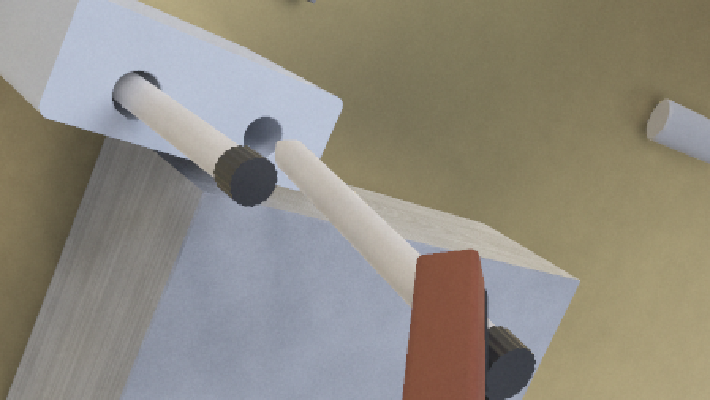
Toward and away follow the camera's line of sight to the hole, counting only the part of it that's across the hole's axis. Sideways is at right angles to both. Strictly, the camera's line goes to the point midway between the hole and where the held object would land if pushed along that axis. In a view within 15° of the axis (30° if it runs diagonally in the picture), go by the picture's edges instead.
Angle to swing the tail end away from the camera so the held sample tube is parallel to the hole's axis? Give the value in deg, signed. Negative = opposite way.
7

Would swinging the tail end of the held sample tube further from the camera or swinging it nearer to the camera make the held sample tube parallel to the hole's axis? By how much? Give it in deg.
further, 7°

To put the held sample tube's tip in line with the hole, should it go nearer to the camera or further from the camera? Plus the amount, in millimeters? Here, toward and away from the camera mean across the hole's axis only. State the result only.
further, 7.3 mm

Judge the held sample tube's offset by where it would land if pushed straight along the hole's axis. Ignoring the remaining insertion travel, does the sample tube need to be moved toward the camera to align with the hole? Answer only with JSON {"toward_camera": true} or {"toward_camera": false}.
{"toward_camera": false}

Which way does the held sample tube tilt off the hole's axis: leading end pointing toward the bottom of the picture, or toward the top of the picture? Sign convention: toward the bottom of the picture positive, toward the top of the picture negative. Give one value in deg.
-6

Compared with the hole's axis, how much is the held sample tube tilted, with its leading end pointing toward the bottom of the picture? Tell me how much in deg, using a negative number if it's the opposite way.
-6

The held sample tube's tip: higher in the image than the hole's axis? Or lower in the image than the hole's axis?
higher

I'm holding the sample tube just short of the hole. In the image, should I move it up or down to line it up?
down
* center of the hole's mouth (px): (263, 138)
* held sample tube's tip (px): (279, 144)
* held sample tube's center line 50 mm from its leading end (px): (370, 235)
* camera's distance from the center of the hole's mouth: 22.6 cm
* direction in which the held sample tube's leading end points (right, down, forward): [-0.51, -0.45, 0.73]
